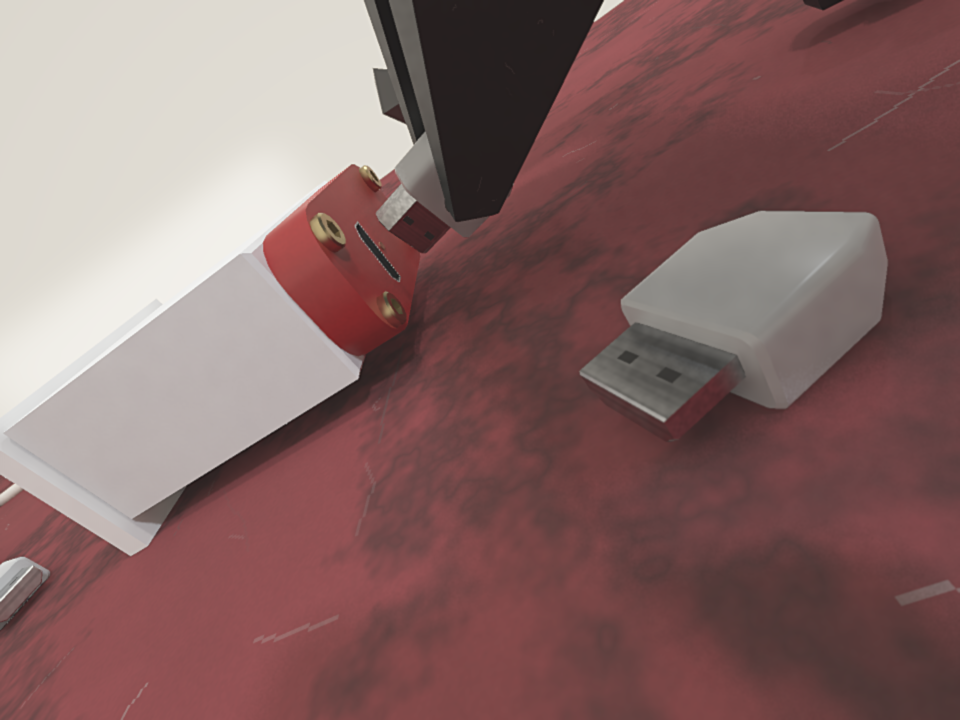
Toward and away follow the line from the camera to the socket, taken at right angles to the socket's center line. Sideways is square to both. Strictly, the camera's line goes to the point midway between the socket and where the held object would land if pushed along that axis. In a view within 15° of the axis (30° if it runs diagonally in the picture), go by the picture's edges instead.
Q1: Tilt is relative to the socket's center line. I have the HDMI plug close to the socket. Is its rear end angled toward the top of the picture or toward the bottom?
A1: Top
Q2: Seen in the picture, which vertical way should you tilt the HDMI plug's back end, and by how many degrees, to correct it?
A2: Down, 12°
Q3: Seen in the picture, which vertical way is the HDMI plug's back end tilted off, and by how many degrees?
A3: Up, 12°
